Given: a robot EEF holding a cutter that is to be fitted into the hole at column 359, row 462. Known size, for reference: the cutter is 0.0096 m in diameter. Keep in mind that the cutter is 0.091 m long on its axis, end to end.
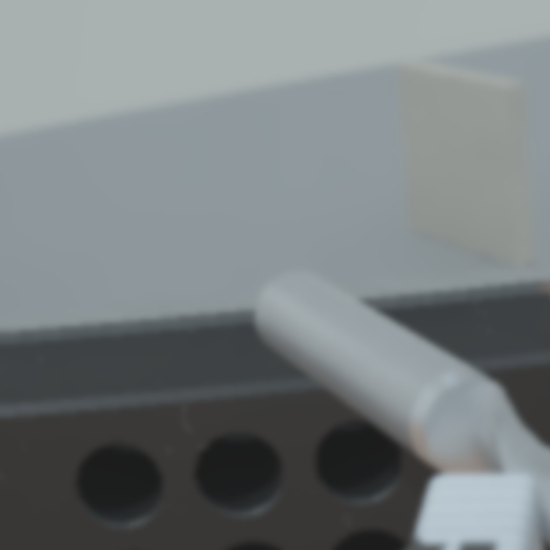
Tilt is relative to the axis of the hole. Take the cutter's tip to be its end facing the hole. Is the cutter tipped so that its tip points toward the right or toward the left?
Its tip points toward the left.
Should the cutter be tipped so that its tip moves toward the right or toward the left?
Its tip should move toward the right.
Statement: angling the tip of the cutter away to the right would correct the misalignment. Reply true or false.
true
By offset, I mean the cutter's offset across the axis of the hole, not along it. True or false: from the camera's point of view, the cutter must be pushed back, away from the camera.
True
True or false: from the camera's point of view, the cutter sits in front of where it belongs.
True
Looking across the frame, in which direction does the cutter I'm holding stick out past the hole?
To the left.
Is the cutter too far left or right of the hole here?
left
